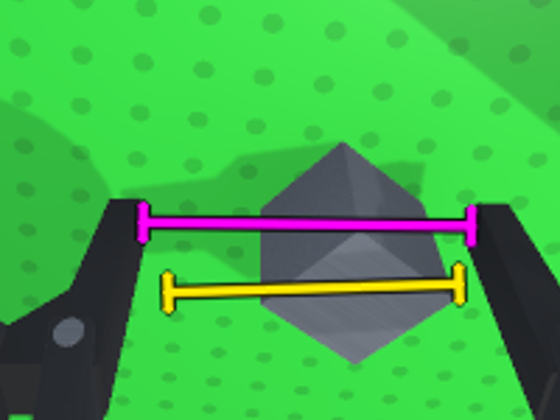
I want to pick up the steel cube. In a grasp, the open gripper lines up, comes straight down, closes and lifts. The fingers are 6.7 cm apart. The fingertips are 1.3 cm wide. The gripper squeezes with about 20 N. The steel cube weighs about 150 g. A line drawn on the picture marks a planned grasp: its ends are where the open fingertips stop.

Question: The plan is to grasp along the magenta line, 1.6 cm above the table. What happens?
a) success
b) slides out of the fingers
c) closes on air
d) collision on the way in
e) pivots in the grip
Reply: b
